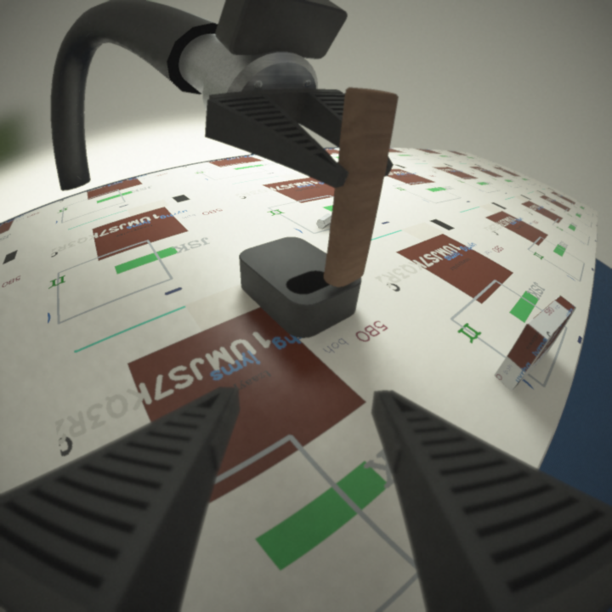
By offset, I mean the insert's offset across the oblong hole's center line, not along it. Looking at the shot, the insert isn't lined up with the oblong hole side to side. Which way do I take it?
Left

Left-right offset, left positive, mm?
-19.3 mm

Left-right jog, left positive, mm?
19.3 mm

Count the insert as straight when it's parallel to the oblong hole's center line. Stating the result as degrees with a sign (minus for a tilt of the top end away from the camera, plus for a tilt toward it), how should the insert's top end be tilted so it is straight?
-6°

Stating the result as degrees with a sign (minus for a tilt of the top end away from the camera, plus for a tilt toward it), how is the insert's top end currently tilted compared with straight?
+6°

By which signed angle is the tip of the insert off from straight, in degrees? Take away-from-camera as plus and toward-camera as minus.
+6°
